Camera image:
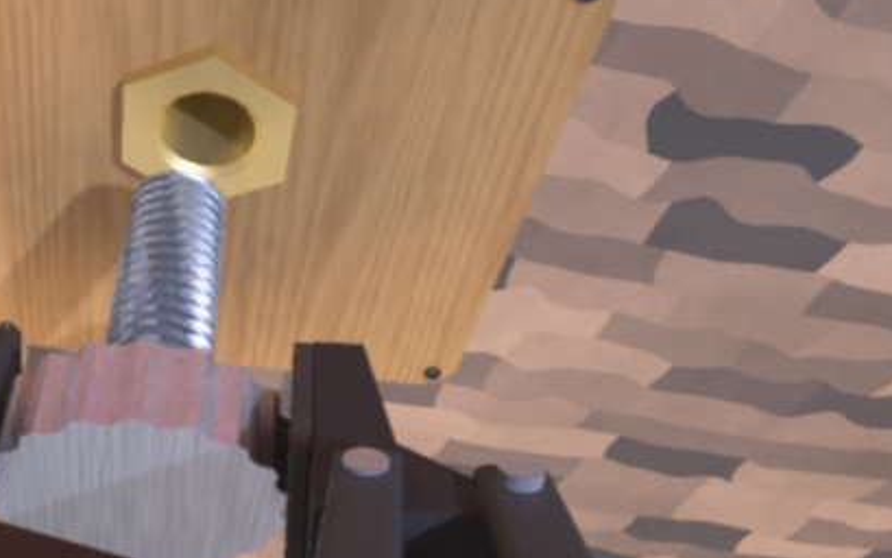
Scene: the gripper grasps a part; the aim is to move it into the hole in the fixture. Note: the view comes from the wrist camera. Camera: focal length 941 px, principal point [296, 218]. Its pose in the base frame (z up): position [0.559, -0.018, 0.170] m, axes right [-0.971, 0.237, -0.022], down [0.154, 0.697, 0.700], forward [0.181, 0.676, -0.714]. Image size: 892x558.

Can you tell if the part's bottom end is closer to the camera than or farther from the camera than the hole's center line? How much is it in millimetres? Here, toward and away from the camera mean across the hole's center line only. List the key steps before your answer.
Tip at [179, 202], hole at [206, 136]
Gap along the axis ≈ 16.6 mm
Pushed straight in, it lands at [189, 139]
Its miss has a component of 5.9 px farther from the camera
Scale that way ≈ 4.25 px/mm
Offset = 5.9 / 4.25 = 1.4 mm
Answer: farther, 1.4 mm
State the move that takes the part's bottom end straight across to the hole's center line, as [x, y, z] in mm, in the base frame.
[-3.3, 0.0, 0.0]
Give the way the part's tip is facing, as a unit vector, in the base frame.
[0.02, 0.00, -1.00]
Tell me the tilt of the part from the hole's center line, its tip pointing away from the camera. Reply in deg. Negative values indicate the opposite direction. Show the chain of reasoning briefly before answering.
If it were straight, the part would be seen about 44° from end-on
It's seen about 44° from end-on
Its rear end leans 44 - 44 = 0°
Answer: 0
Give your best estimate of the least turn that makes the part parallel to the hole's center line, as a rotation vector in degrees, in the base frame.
[0, 1, 0]
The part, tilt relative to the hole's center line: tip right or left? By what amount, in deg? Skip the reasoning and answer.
left, 1°
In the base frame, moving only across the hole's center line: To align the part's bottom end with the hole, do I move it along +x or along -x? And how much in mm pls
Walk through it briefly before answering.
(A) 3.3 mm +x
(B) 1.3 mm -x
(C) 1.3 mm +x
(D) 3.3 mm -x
Move right ≈ 3.0 mm, along [-0.91, 0.41, 0.00]
Move farther from the camera ≈ -1.4 mm, along [0.41, 0.91, 0.00]
x: 3.0 × -0.91 + -1.4 × 0.41 = -3.3 mm
Answer: D
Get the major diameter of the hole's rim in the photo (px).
97 px
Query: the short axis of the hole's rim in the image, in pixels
74 px
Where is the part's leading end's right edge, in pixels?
[222, 208]
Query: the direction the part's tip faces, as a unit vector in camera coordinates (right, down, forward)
[0.01, -0.70, 0.71]
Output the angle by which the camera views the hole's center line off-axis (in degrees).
40°
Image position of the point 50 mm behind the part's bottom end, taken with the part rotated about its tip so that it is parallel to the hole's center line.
[136, 467]
